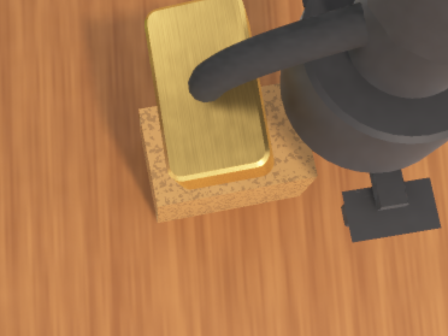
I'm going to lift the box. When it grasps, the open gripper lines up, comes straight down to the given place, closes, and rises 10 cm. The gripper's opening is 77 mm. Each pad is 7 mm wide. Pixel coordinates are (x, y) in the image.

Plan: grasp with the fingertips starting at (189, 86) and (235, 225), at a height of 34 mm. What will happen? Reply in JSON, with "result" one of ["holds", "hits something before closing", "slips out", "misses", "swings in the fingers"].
{"result": "holds"}
